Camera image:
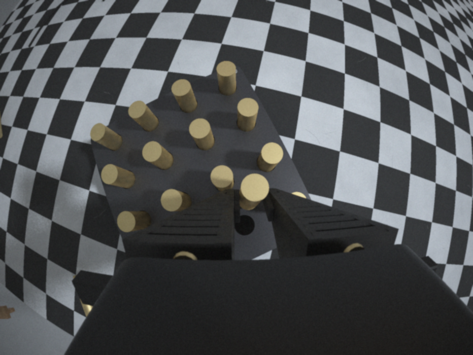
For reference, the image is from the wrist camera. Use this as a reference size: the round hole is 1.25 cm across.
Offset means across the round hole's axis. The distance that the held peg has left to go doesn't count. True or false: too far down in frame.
False
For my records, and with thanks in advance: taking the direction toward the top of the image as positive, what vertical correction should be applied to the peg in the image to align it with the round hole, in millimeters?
-14.8 mm
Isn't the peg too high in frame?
Yes
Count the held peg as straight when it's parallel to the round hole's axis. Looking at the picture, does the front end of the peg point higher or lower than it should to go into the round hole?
lower
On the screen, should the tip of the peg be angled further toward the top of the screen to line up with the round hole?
Yes
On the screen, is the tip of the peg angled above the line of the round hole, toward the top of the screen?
No
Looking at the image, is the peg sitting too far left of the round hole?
No
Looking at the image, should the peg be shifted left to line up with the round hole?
Yes
